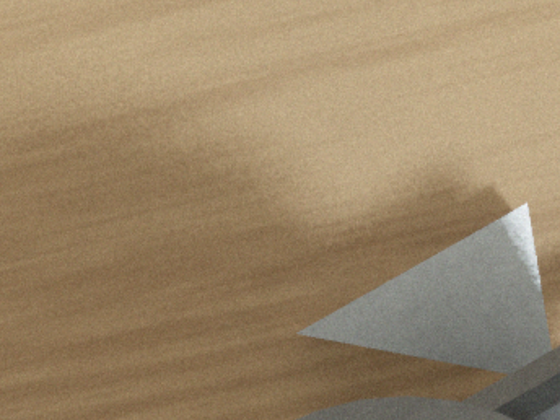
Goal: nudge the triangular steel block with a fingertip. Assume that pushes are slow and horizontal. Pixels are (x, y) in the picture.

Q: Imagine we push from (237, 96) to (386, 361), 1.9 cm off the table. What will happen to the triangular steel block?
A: It slides, and turns counterclockwise by about 50° (seen from above).
